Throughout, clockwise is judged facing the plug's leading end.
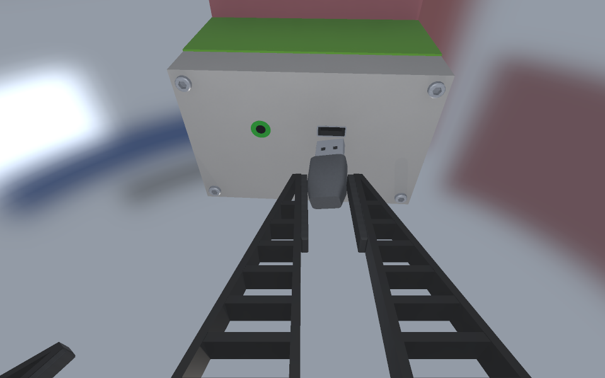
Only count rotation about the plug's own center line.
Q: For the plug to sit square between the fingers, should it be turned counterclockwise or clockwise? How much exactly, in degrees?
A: 15 deg counterclockwise
